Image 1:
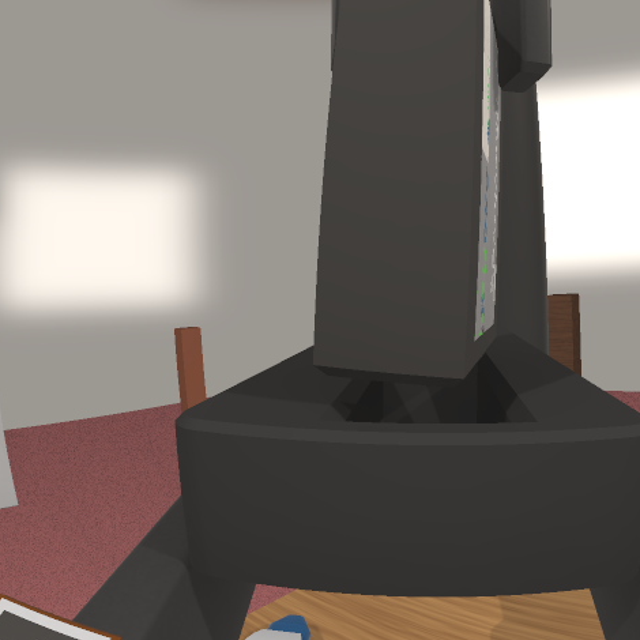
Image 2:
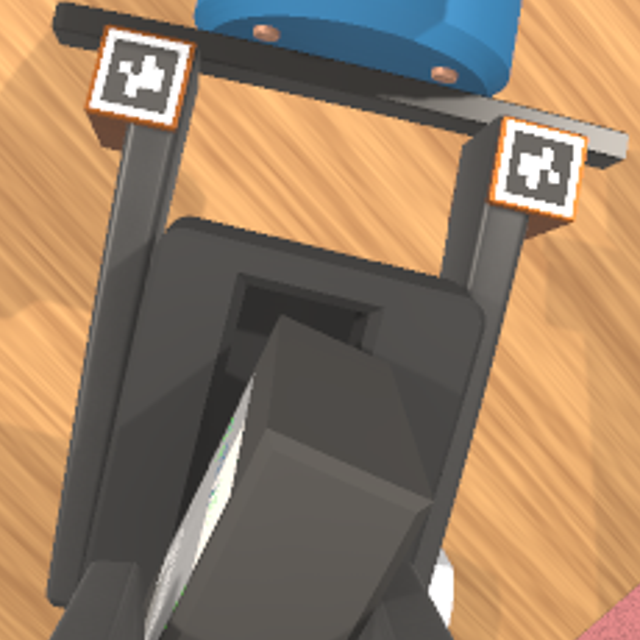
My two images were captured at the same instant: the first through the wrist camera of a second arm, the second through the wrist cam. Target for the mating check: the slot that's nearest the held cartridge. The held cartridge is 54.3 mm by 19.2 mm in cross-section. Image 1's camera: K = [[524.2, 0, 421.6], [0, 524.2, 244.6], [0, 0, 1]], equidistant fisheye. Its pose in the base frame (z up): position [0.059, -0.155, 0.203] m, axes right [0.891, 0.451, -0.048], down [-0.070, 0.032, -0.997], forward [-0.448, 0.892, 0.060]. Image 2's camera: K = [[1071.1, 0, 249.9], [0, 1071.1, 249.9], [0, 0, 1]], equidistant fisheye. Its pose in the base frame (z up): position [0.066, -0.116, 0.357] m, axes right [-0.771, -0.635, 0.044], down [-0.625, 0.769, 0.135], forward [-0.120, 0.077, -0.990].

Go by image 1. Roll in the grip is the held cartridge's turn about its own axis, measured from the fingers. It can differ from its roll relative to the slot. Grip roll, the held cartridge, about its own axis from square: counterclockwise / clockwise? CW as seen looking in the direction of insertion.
Clockwise
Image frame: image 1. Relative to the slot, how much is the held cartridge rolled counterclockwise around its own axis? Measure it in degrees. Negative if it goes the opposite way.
-11
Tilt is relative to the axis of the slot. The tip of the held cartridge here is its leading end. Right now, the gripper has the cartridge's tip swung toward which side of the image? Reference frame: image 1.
Left
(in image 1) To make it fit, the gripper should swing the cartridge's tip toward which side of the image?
Right
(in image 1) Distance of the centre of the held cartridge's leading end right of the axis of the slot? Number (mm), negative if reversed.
-0.2
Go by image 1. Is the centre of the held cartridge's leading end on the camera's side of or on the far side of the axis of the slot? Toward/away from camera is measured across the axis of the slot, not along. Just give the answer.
Far side
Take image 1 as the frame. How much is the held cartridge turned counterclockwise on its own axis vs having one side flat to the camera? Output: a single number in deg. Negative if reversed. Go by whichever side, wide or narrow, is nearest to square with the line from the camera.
-11
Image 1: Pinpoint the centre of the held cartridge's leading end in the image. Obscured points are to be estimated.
(428,356)
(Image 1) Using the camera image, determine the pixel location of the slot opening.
(429,376)
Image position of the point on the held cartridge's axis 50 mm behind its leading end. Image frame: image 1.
(441,76)
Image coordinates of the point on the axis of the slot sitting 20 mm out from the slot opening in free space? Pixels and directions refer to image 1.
(430,256)
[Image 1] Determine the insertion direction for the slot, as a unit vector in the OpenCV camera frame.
[-0.01, 1.00, -0.07]
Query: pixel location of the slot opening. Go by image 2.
(267,460)
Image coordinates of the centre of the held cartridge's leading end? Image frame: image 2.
(264,481)
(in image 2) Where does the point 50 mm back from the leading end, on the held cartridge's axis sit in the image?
(248,617)
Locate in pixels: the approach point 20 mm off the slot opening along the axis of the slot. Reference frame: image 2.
(267,503)
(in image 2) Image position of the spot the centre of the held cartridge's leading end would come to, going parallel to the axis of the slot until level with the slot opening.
(264,475)
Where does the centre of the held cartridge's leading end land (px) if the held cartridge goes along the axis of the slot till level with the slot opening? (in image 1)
(428,373)
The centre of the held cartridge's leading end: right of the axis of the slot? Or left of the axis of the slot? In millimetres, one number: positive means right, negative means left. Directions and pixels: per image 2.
-0.5
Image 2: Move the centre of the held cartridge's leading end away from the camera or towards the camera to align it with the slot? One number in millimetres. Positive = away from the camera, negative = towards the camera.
-2.7
